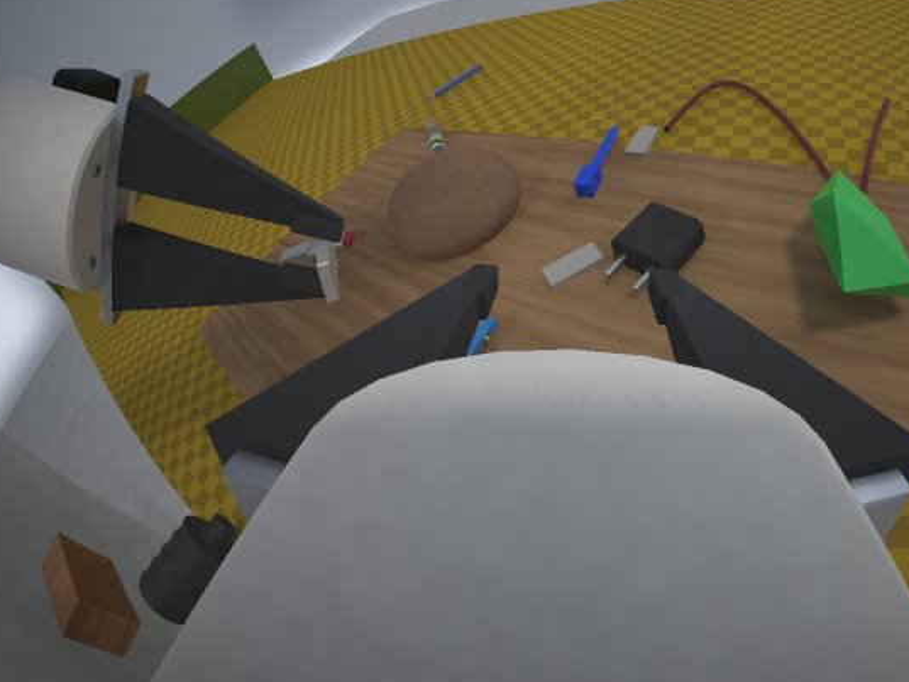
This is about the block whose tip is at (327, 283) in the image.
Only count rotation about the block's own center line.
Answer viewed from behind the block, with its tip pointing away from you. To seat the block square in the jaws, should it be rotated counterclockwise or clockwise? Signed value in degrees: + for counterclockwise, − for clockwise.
26.0

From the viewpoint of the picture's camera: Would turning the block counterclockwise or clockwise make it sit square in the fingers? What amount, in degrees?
26.0° clockwise

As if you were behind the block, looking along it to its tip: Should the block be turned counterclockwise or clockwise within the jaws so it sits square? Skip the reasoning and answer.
Counterclockwise
